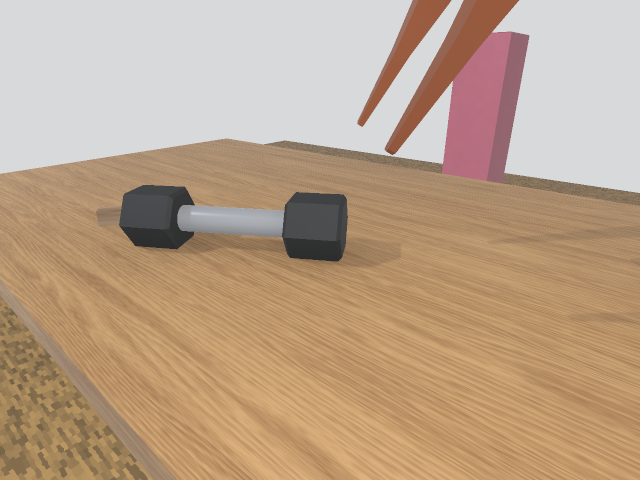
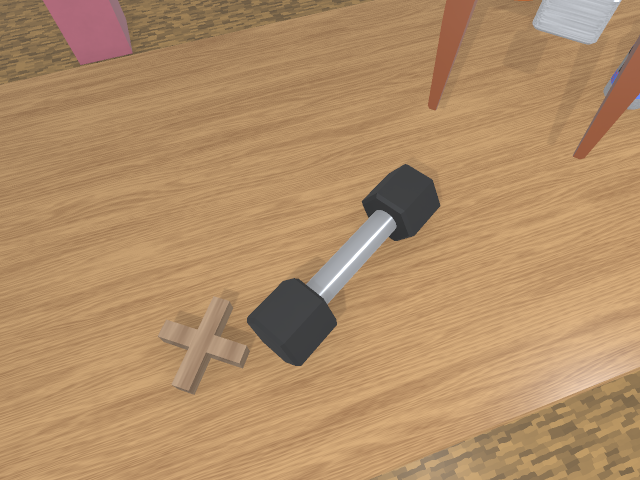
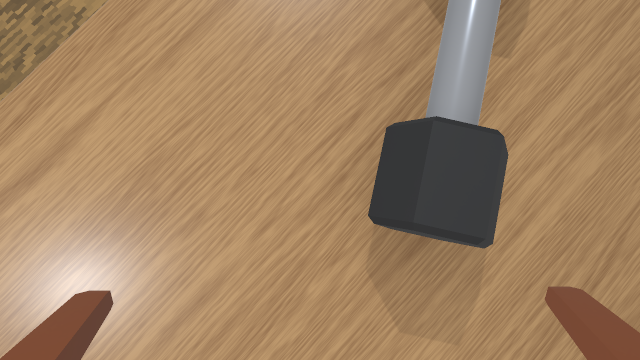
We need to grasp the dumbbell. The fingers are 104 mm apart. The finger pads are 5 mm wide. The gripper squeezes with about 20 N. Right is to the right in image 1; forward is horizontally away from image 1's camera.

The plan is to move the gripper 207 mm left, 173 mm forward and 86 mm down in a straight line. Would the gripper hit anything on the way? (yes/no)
yes
